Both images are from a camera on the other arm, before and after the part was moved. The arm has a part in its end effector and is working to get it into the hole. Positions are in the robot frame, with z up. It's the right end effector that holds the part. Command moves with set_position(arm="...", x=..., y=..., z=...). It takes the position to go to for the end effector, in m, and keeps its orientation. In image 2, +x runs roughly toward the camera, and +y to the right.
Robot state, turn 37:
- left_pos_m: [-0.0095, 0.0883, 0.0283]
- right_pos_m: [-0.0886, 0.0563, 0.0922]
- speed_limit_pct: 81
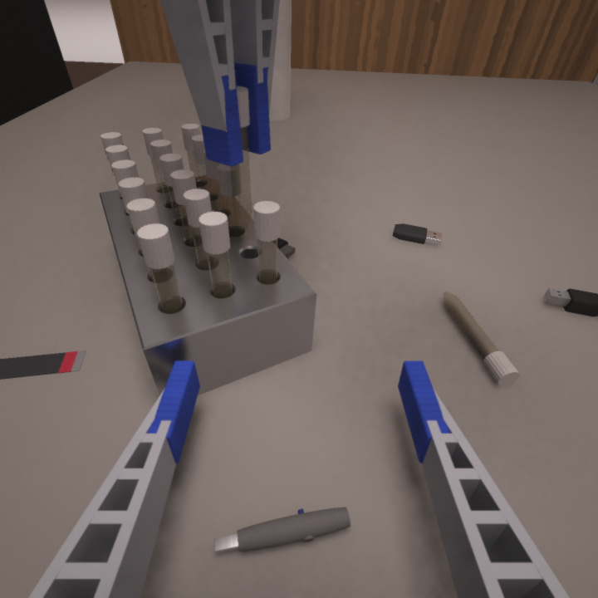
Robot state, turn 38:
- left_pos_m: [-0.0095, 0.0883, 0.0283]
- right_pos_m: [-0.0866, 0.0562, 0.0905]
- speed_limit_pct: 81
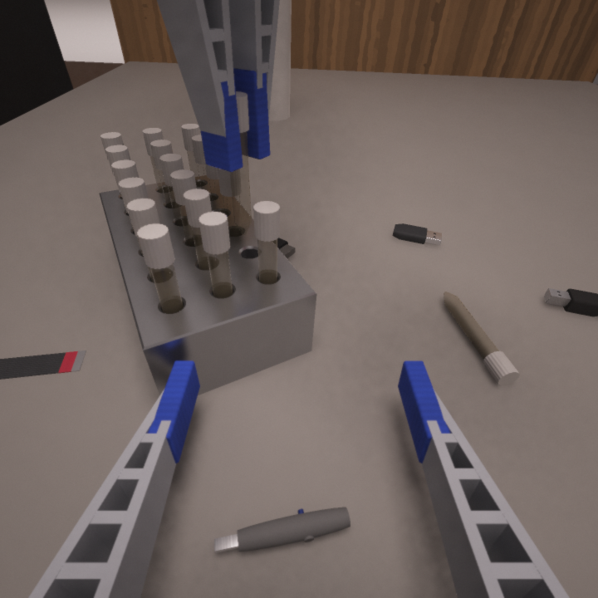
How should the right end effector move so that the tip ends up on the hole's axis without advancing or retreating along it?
set_position(arm="right", x=-0.0782, y=0.0602, z=0.0905)
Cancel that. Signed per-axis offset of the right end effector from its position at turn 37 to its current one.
[0.0020, -0.0001, -0.0017]
